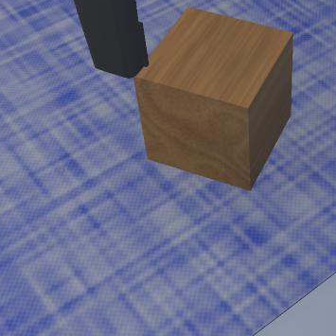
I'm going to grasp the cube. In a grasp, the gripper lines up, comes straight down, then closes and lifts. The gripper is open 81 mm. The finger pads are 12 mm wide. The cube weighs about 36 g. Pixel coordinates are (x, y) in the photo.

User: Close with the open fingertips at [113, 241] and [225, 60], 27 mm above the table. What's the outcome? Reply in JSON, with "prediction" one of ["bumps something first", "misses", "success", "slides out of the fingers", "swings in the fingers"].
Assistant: {"prediction": "bumps something first"}
